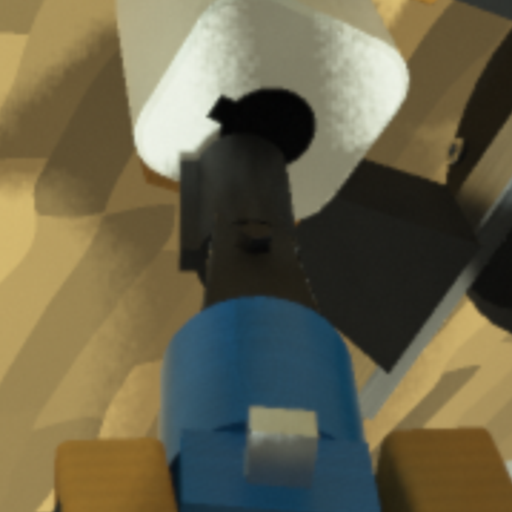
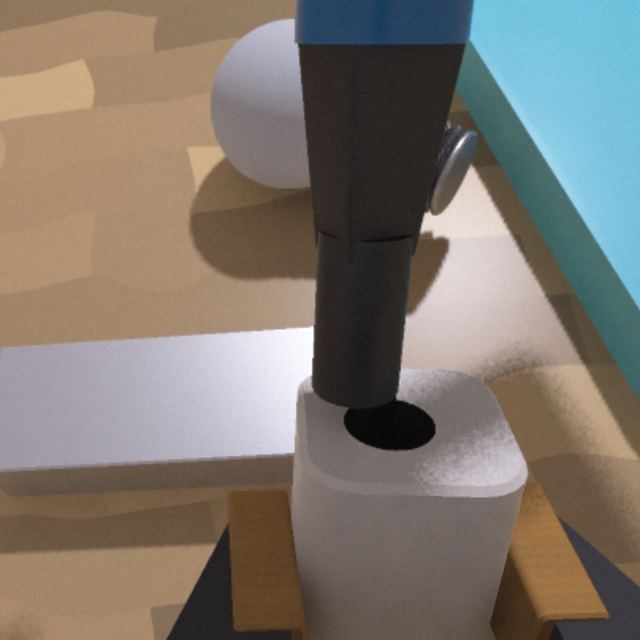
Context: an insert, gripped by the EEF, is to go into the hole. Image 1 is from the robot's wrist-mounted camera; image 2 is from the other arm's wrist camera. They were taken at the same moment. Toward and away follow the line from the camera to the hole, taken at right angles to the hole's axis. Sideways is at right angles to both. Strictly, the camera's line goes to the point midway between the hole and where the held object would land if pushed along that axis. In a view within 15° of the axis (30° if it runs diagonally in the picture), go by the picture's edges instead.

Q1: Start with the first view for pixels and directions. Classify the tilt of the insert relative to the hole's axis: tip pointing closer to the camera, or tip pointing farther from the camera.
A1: farther
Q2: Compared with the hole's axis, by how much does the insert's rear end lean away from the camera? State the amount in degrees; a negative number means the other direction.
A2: -5
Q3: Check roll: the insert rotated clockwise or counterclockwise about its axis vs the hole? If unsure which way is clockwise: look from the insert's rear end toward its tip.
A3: counterclockwise
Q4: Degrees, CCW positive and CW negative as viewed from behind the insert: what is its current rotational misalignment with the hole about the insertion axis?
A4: 27°
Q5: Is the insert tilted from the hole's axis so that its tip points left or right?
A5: right
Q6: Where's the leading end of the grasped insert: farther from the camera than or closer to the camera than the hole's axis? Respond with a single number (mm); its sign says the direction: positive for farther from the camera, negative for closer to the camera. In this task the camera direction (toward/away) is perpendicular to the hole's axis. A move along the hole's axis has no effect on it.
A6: 2.5
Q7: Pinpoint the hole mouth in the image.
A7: (267, 130)
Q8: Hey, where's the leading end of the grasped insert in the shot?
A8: (240, 172)
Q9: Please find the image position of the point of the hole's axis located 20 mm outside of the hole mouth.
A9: (291, 207)
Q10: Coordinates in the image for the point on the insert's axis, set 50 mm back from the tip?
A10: (257, 390)
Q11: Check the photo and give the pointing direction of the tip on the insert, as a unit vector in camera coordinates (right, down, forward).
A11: [0.14, -0.50, 0.86]
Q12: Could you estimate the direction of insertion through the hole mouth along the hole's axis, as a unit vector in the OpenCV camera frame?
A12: [0.03, -0.55, 0.84]
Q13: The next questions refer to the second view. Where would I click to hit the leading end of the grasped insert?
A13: (354, 389)
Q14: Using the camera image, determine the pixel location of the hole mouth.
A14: (389, 423)
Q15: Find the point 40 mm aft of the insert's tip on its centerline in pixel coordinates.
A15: (375, 107)
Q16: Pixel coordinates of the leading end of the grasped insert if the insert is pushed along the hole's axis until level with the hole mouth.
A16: (351, 415)
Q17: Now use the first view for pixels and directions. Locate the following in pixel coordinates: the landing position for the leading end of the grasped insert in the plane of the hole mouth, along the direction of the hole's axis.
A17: (236, 155)
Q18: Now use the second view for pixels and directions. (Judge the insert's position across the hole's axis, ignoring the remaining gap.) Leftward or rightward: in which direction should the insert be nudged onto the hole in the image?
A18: Rightward
